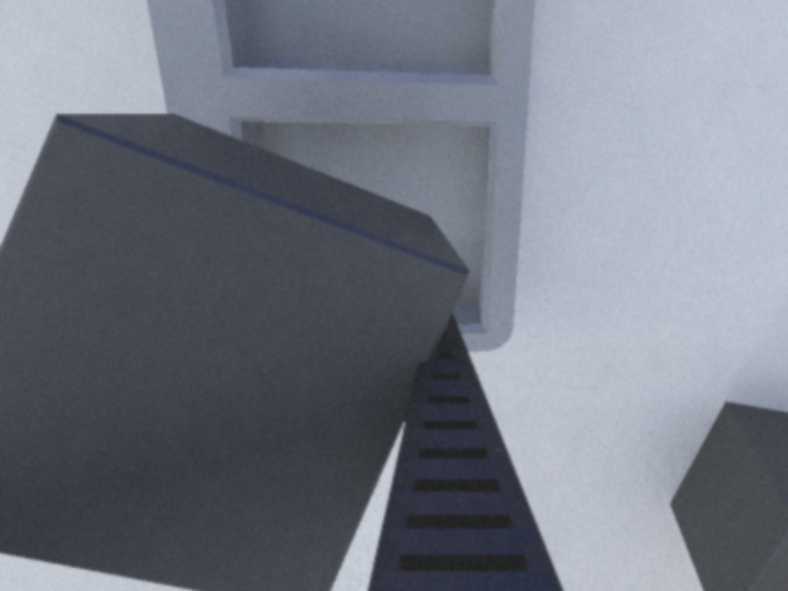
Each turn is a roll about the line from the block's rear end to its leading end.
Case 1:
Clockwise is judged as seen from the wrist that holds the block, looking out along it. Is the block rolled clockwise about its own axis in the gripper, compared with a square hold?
yes
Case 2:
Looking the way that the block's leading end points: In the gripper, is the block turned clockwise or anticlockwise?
clockwise
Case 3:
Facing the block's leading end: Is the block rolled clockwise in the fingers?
no
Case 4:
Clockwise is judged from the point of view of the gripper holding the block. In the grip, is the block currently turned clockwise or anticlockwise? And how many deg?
24.2° clockwise
